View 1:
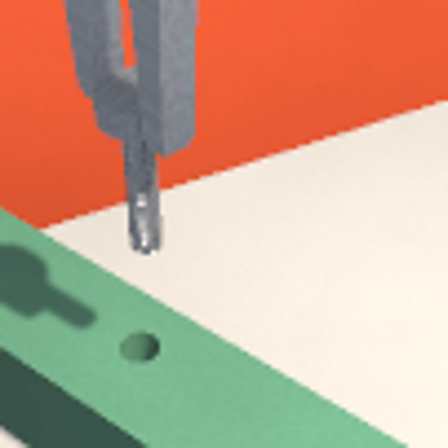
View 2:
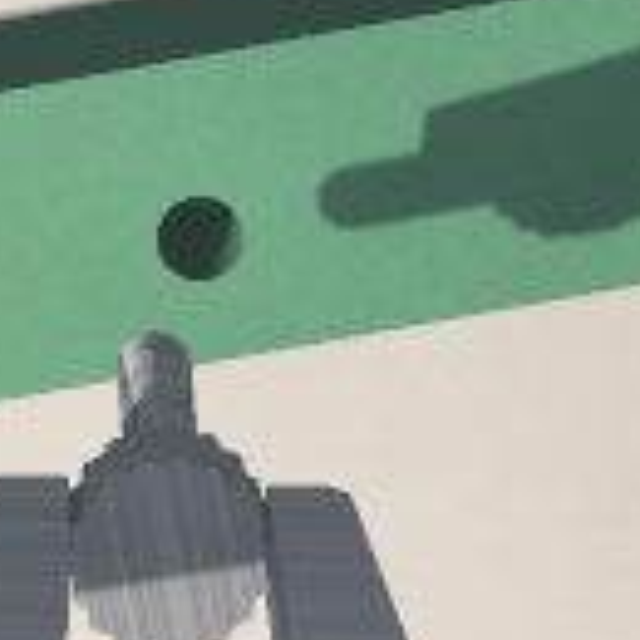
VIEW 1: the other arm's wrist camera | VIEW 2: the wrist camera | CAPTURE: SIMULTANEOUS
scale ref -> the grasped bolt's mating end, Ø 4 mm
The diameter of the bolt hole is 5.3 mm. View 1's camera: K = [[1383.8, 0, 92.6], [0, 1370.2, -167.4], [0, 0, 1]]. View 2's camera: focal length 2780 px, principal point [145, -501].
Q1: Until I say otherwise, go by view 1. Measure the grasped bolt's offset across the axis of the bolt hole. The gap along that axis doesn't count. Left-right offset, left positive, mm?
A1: -2 mm
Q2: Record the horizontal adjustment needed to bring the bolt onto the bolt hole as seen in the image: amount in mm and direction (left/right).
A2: 2 mm left
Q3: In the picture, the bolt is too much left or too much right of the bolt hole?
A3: Too much right
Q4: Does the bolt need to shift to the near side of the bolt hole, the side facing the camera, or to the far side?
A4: far
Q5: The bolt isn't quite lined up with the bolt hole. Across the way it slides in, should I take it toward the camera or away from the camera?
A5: away
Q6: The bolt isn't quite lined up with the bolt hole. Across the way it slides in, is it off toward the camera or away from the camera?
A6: toward
